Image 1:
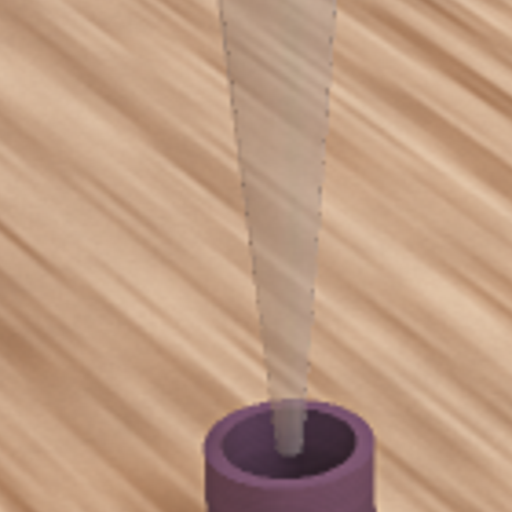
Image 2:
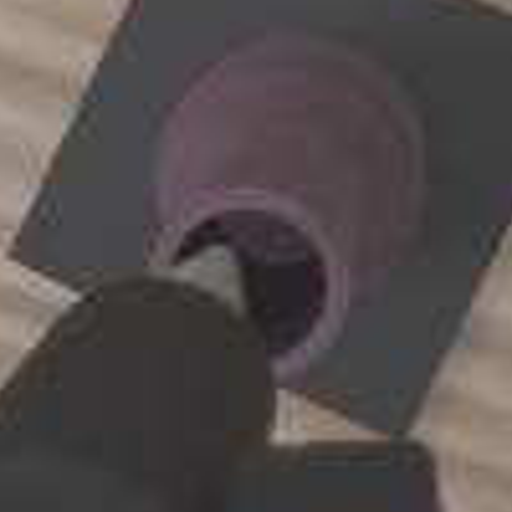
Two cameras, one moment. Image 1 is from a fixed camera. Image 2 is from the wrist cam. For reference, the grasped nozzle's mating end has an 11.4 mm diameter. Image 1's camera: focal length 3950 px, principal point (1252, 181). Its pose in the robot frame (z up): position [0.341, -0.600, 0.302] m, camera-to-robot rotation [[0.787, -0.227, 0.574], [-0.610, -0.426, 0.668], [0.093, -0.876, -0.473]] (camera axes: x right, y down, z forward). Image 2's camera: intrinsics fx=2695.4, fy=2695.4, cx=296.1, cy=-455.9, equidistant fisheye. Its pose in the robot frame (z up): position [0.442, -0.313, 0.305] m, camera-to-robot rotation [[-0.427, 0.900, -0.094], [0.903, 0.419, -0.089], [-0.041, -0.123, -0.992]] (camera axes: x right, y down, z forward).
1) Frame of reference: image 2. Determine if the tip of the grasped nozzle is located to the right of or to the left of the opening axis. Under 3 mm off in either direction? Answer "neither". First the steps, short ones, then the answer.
Tip at (221, 259), opening at (246, 286)
Gap along the axis ≈ 1.3 mm
Pushed straight in, it lands at (222, 257)
Its miss has a component of 24.6 px to the left
Scale that way ≈ 13.06 px/mm
Offset = 24.6 / 13.06 = 1.9 mm
Answer: neither
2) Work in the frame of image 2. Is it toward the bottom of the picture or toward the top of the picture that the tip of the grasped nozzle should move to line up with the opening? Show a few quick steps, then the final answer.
Tip at (221, 259), opening at (246, 286)
Gap along the axis ≈ 1.3 mm
Pushed straight in, it lands at (222, 257)
Its miss has a component of 29.4 px toward the top of the picture
Scale that way ≈ 12.79 px/mm
Offset = 29.4 / 12.79 = 2.3 mm
Answer: Down
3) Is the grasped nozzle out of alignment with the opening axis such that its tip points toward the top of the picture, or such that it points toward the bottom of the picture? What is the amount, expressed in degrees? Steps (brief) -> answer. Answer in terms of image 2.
Tip at (221, 259)
50 mm back along its center line: (161, 380)
If it were straight, that would be at (161, 380)
The difference has a component of 0.0 px toward the bottom of the picture
At about 16.78 px/mm, that's 0.0 / 16.78 = 0.0 mm
Its tail end leans asin(0.0 / 50) = 0° that way
Answer: 0°
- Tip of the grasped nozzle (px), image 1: (289, 448)
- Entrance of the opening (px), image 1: (289, 443)
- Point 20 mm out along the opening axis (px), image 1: (284, 256)
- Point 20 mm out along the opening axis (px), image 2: (229, 330)
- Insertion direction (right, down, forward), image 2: [0.04, 0.12, 0.99]
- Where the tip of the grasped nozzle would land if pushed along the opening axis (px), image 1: (289, 460)
